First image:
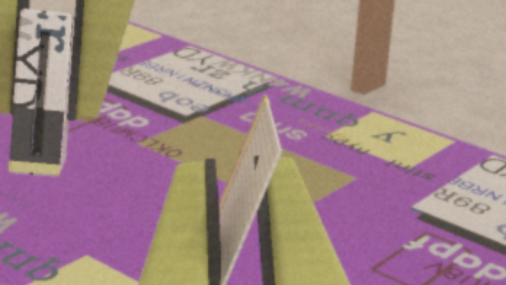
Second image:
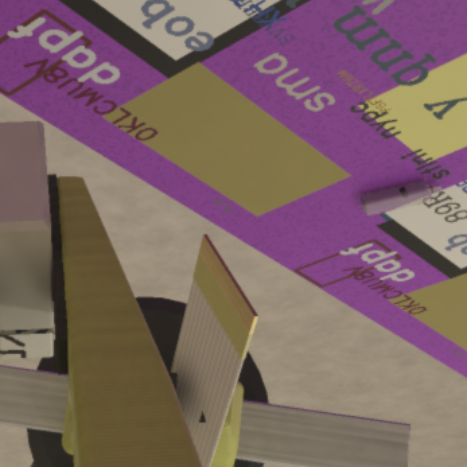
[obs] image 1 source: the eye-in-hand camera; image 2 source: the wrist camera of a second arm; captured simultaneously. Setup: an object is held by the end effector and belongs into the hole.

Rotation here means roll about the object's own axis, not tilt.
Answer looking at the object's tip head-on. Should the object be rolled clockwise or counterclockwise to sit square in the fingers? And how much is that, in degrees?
26 deg clockwise
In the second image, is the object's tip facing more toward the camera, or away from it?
Toward
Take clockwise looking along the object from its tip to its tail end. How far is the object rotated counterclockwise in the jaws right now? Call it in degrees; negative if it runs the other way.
+26
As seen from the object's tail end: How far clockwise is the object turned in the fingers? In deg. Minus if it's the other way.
+26
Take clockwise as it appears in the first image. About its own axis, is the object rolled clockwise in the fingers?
Yes
